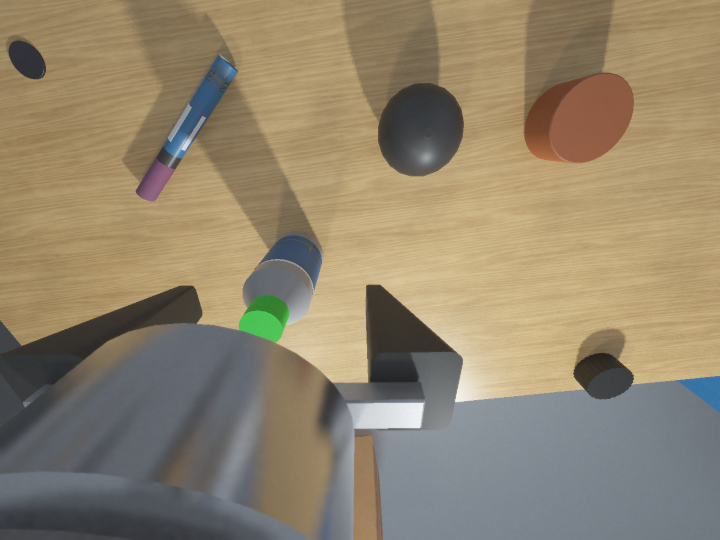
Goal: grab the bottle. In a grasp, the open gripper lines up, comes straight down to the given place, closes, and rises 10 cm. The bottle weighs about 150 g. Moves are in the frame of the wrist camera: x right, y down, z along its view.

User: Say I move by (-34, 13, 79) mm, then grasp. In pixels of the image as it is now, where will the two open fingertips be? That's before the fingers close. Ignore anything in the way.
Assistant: (216, 306) and (314, 306)

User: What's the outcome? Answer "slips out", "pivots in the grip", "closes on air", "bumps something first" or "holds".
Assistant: holds

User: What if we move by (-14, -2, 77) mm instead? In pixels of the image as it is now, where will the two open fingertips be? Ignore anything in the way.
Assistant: (243, 284) and (342, 284)

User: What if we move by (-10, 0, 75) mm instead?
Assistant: (248, 288) and (348, 287)
